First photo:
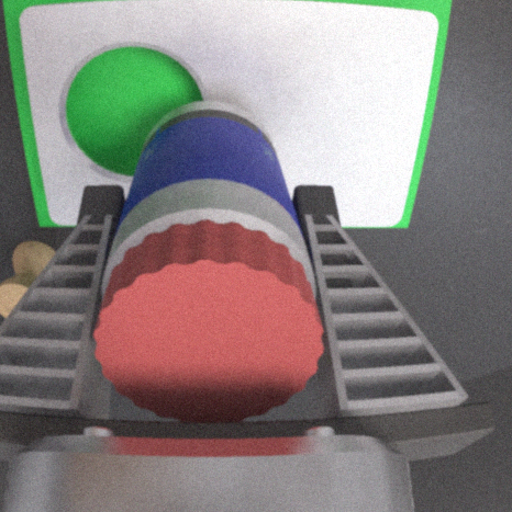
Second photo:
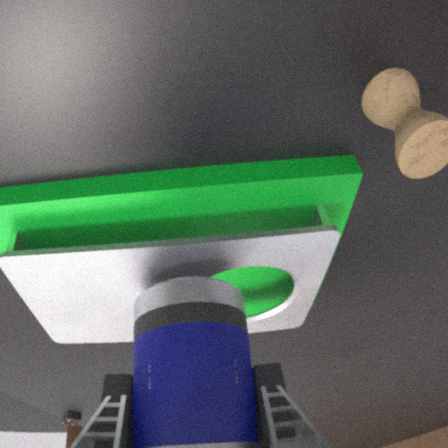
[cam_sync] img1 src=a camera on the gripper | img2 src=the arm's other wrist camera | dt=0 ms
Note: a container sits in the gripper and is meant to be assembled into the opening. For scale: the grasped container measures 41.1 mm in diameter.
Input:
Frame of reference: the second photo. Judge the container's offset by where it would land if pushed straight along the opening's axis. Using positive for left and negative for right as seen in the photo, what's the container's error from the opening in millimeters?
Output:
+21.8 mm
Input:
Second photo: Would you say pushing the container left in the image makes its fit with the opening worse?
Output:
Yes
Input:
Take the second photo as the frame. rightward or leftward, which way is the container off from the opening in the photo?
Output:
leftward
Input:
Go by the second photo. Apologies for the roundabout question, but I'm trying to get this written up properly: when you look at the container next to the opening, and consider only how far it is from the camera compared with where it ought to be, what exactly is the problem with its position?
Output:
It's too close to the camera
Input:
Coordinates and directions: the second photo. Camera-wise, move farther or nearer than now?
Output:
Farther
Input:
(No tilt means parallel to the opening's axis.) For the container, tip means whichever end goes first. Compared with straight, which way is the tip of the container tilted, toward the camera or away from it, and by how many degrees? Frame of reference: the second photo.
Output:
Toward the camera, 4°
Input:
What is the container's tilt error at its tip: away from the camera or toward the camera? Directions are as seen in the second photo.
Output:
The tip is off by 4° toward the camera.
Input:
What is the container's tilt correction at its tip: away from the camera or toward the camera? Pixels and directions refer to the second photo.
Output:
The tip needs 4° away from the camera.
